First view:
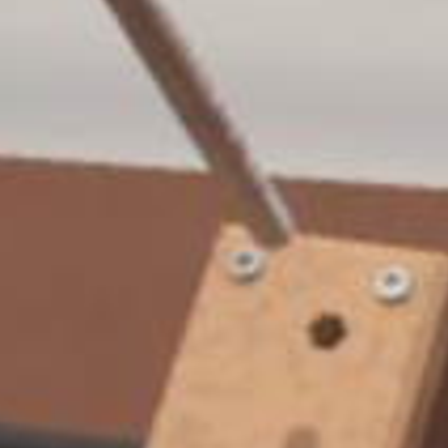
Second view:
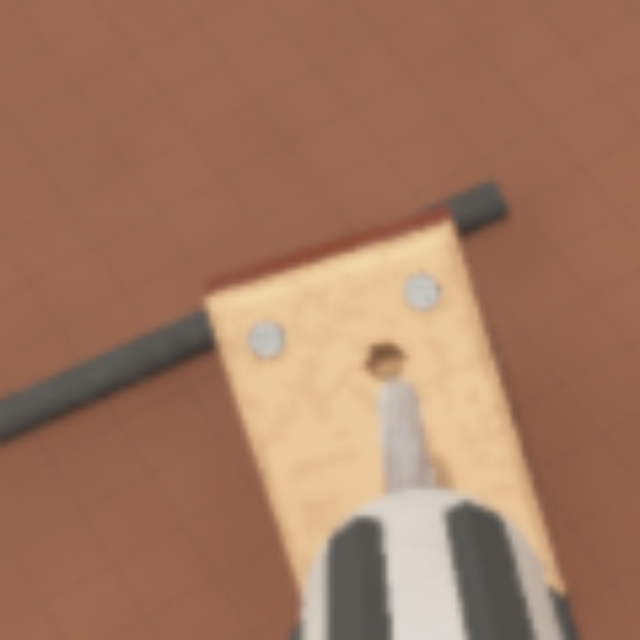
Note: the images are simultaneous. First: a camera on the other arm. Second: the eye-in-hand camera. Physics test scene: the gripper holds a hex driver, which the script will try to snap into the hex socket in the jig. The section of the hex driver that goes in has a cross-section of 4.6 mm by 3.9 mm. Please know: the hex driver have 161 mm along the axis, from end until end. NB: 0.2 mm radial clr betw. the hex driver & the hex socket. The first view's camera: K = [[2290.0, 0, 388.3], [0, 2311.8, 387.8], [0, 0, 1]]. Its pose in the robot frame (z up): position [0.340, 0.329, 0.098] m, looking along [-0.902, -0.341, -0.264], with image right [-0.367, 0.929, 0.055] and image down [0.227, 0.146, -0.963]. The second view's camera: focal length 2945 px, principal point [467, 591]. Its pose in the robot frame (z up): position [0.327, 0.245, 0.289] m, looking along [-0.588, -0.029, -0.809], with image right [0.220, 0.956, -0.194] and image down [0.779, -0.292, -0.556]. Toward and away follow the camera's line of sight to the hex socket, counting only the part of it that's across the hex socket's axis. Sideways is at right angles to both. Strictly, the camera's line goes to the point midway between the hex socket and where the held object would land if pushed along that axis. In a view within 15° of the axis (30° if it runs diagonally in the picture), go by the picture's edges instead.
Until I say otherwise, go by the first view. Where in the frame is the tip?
[275, 235]
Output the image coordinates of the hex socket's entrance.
[327, 331]
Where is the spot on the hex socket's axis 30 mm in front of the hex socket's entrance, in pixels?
[245, 197]
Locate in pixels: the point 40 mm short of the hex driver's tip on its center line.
[142, 14]
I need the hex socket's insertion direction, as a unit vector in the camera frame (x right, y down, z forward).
[0.25, 0.43, 0.87]
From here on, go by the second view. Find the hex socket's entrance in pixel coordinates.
[385, 362]
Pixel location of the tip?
[397, 397]
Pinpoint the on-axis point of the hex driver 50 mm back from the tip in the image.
[412, 506]
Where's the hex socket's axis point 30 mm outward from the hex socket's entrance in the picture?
[391, 415]
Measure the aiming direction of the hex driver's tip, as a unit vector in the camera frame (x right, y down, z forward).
[-0.05, -0.26, 0.96]
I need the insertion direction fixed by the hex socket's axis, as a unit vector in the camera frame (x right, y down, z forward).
[-0.05, -0.26, 0.96]
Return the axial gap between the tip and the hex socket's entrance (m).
0.0223 m
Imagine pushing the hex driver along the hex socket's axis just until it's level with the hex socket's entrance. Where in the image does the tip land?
[392, 359]
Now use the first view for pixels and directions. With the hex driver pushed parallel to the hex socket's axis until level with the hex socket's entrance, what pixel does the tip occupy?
[334, 332]
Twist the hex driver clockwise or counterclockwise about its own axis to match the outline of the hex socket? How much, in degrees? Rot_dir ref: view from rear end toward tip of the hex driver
Can't tell exactly from this view: probably between 5° counterclockwise and 34° counterclockwise. I'd look again from closer, or from another side.
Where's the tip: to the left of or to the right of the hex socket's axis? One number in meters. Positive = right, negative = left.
+0.0007
